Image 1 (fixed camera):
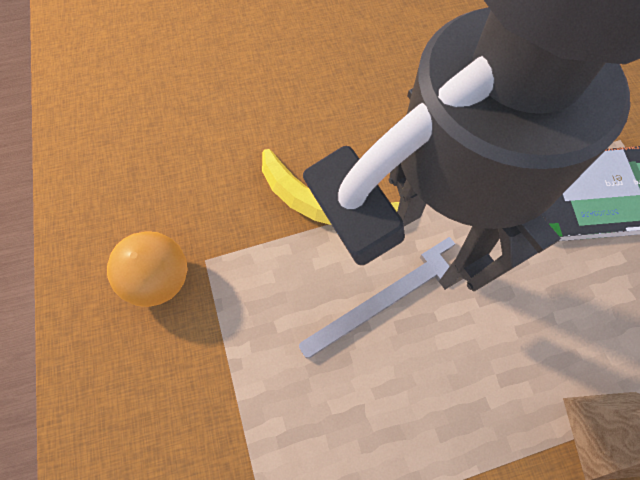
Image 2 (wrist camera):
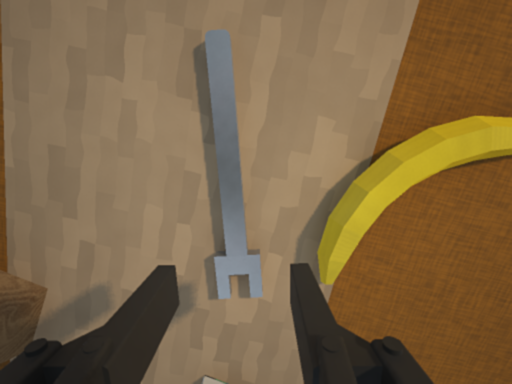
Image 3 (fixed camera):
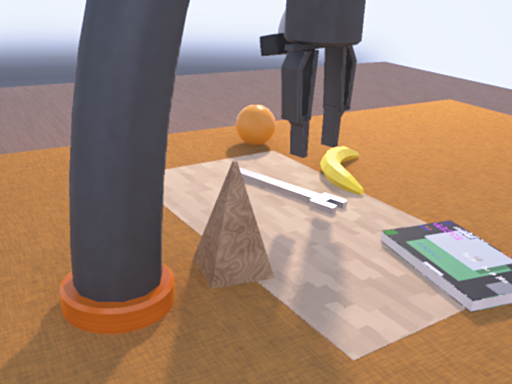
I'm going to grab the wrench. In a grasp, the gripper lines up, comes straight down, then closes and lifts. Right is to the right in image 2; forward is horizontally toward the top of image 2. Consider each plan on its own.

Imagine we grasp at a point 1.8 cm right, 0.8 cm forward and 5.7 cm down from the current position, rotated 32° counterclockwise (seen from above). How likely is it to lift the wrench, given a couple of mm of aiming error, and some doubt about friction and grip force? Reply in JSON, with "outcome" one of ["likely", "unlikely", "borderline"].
{"outcome": "unlikely"}

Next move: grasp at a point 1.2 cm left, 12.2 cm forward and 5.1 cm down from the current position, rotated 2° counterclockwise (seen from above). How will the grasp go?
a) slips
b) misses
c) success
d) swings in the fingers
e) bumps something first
b

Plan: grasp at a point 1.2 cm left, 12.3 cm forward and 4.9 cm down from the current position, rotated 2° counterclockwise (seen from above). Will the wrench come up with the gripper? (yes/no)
no

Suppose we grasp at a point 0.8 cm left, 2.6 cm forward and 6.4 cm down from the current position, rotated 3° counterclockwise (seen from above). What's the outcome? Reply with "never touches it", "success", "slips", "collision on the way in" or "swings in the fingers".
collision on the way in

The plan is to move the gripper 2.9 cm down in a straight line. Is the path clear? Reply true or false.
true

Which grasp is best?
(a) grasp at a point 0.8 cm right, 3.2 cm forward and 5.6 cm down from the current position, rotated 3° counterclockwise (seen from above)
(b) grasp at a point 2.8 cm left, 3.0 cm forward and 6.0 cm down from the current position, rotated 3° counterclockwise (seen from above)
(a)

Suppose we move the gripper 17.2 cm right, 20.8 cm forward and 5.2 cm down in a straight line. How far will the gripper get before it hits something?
About 21.3 cm

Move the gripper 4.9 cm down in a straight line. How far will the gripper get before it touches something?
All the way

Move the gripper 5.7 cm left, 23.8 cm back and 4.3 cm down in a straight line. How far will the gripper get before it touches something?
All the way
